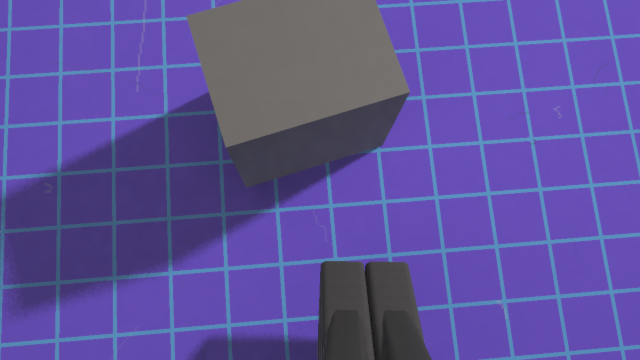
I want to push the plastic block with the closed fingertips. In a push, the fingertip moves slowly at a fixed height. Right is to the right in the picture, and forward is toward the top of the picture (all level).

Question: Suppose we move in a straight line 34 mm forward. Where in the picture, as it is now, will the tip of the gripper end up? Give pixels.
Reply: [359, 120]

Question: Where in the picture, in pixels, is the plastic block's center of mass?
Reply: [298, 89]

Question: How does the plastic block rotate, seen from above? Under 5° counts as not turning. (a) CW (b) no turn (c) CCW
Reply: c

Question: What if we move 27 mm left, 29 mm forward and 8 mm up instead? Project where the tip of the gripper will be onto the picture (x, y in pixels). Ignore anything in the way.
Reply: [206, 128]

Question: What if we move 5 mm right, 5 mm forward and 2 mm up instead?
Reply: [391, 273]
